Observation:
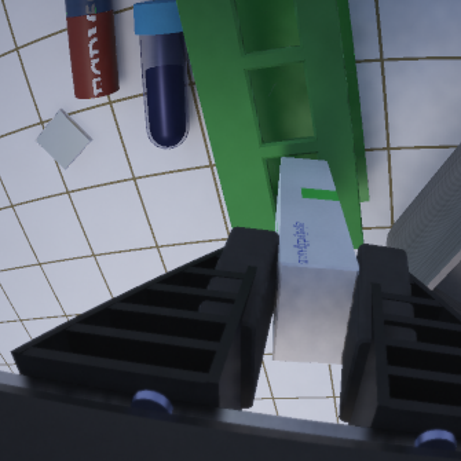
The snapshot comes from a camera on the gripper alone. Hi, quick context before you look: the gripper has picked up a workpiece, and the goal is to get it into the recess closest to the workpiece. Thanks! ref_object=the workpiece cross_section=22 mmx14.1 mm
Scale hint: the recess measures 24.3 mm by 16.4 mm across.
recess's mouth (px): (296, 190)
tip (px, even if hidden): (300, 191)
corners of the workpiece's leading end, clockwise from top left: (282, 157), (325, 161), (317, 223), (276, 220)
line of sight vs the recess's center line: 26 degrees
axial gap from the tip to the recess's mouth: 3.8 mm
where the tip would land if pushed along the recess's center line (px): (301, 186)
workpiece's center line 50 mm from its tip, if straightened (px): (278, 282)

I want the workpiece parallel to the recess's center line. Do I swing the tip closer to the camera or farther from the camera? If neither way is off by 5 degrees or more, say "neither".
closer

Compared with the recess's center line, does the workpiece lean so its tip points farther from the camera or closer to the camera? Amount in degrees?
farther, 8 degrees

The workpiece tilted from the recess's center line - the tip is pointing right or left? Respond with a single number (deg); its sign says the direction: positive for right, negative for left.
-6

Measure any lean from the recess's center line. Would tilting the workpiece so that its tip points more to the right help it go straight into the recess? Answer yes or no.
yes

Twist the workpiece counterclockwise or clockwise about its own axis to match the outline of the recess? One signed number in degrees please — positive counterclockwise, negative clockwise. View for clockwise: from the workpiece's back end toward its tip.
14

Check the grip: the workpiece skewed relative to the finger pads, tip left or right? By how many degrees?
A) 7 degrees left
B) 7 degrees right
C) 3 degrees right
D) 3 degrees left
A

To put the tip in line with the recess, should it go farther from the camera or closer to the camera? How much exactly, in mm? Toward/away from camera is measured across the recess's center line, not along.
farther, 2.1 mm

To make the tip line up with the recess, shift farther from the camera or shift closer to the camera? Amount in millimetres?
farther, 2.1 mm
